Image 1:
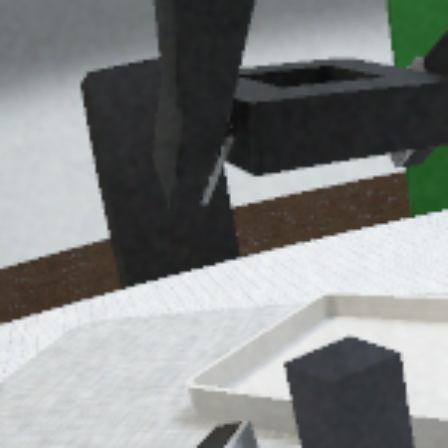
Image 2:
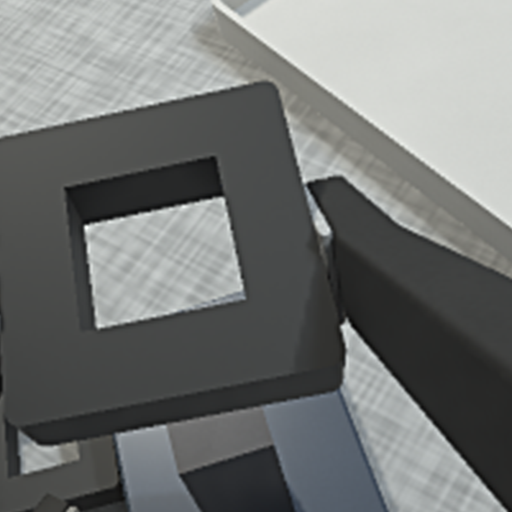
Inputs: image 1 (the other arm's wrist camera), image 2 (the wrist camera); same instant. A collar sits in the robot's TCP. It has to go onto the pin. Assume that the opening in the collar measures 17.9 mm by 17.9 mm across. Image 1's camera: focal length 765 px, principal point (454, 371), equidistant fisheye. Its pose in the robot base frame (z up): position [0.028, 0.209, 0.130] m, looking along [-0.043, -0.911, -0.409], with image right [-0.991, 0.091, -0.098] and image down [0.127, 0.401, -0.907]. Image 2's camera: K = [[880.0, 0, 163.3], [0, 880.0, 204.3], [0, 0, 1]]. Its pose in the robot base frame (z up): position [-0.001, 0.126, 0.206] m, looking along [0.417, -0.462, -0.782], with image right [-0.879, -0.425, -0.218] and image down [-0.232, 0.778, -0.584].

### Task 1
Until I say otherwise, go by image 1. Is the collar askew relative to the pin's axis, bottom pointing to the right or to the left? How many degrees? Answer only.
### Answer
7 deg left

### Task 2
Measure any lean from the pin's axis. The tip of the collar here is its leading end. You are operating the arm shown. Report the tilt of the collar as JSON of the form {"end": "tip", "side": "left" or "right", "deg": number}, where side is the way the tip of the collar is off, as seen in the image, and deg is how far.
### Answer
{"end": "tip", "side": "left", "deg": 7}

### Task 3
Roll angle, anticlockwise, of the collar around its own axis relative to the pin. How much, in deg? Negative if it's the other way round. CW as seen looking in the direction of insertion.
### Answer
-6

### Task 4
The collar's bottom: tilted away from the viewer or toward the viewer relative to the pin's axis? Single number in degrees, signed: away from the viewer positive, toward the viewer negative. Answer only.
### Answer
7

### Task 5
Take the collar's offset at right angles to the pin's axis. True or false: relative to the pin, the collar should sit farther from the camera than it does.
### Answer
False

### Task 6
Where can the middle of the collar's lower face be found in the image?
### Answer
(309, 136)

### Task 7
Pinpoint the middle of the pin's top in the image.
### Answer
(341, 357)

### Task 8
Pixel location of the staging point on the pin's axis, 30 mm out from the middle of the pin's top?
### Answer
(314, 188)

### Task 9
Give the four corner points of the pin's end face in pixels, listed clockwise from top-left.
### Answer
(283, 362), (350, 335), (401, 352), (331, 383)

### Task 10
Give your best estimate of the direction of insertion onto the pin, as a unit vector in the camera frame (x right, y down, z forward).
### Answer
[0.10, 0.91, 0.41]

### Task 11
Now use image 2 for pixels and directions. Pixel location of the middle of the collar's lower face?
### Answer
(164, 275)

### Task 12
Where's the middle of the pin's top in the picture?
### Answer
(213, 414)

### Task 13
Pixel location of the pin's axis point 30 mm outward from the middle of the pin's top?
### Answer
(172, 320)

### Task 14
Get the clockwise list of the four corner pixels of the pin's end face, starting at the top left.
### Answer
(156, 385), (245, 357), (274, 444), (178, 474)

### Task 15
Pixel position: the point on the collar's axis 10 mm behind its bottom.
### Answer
(150, 240)

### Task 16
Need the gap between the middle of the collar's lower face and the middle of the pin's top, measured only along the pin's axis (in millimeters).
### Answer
38.4

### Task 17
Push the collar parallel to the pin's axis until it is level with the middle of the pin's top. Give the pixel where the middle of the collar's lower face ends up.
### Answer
(218, 405)

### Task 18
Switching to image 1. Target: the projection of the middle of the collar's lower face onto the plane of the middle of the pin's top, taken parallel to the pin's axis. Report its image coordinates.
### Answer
(343, 353)
